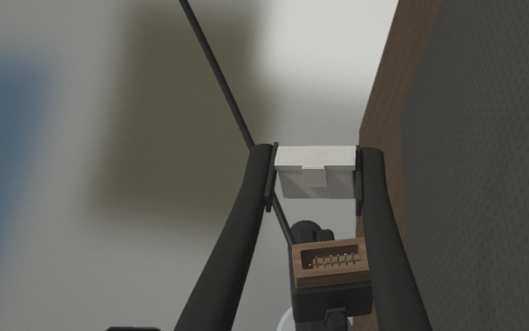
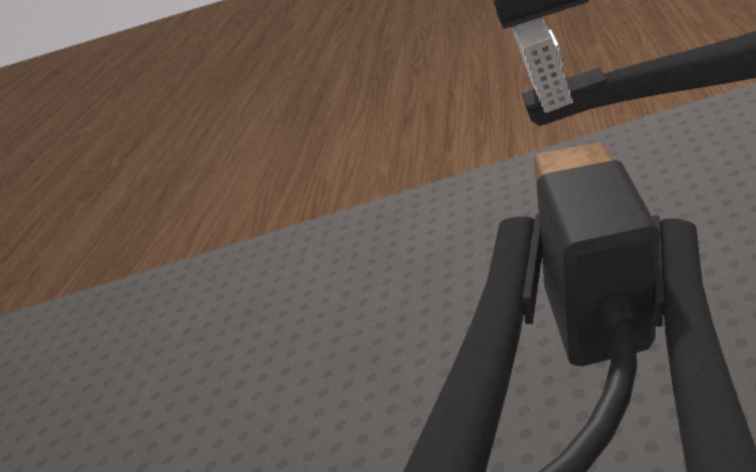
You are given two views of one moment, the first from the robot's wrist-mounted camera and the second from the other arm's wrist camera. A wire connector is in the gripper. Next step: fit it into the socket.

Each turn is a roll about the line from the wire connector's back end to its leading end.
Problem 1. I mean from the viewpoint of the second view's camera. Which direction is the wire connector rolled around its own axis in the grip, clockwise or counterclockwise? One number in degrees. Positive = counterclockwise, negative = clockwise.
3
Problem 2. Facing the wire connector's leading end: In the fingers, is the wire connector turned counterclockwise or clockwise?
counterclockwise
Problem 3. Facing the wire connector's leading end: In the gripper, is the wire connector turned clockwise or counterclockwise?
counterclockwise
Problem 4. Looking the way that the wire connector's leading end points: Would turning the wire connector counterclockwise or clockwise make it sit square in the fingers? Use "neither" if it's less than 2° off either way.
counterclockwise
